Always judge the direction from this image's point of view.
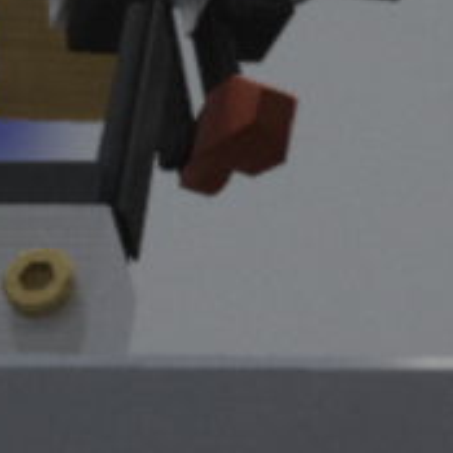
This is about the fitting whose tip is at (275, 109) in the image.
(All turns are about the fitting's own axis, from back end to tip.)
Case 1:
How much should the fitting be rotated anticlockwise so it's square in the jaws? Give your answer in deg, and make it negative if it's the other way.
17
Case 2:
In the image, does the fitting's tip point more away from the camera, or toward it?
Toward
